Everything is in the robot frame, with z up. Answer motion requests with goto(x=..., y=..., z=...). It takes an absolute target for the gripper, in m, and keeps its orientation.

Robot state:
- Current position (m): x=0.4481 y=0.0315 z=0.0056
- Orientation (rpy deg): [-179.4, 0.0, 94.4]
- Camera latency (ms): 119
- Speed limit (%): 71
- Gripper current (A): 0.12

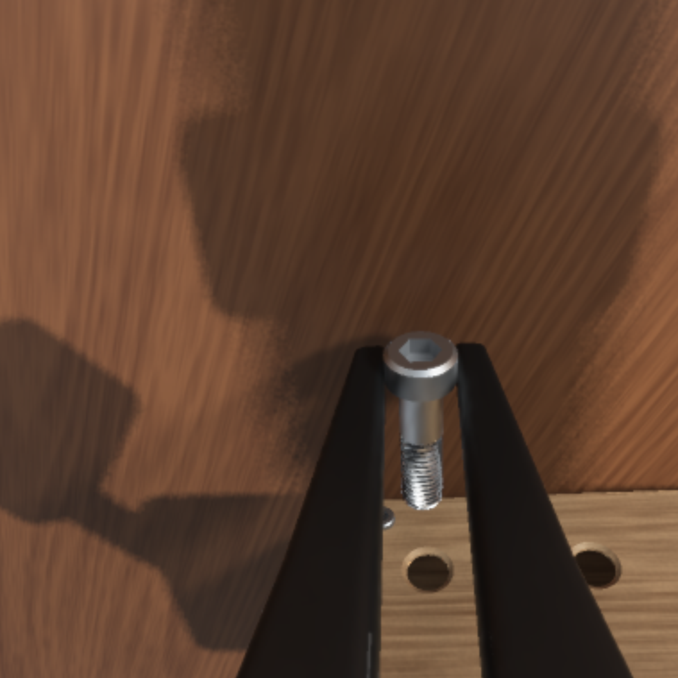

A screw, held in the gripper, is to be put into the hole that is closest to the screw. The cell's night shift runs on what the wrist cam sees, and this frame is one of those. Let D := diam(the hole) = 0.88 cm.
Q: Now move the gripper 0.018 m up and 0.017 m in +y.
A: goto(x=0.4481, y=0.0485, z=0.0236)
